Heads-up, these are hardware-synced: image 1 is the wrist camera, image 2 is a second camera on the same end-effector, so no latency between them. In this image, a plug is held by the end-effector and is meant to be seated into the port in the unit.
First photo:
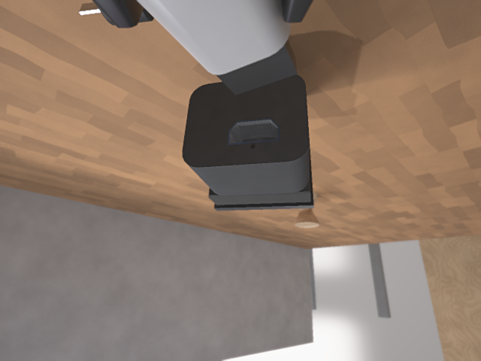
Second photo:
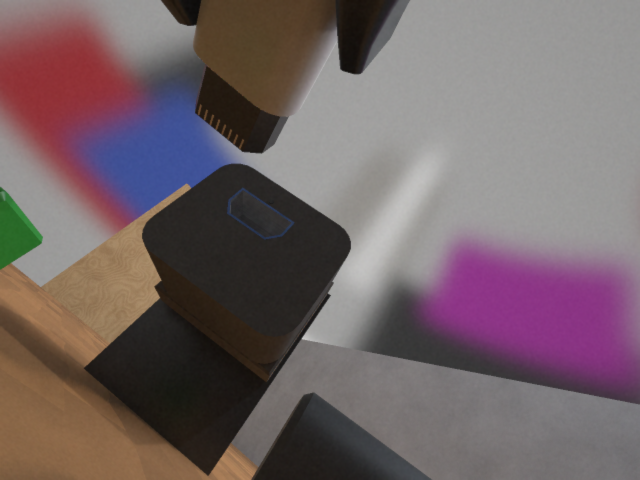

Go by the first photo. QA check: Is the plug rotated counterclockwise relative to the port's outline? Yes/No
Yes

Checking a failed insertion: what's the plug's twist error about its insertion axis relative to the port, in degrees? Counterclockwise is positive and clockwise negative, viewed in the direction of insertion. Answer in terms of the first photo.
4°

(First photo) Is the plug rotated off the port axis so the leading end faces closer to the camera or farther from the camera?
farther

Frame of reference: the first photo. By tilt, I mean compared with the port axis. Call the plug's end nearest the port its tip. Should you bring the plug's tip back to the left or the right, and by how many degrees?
The left, 15°

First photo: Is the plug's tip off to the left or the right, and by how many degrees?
The right, 15°

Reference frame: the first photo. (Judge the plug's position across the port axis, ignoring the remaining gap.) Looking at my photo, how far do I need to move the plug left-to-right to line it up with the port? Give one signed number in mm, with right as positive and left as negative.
-10.7 mm
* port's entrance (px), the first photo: (253, 131)
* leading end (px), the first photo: (263, 71)
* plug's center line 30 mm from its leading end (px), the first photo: (222, 7)
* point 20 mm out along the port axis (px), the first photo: (244, 105)
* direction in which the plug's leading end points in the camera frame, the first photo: [0.42, 0.18, 0.89]
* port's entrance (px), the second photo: (257, 215)
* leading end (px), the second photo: (231, 126)
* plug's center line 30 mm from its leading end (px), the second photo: (269, 23)
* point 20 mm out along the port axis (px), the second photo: (260, 179)
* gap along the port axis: 35.7 mm
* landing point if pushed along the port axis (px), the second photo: (233, 202)
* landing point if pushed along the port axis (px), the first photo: (274, 126)

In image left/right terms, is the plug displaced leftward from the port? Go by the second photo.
Yes

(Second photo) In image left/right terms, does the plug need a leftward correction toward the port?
No
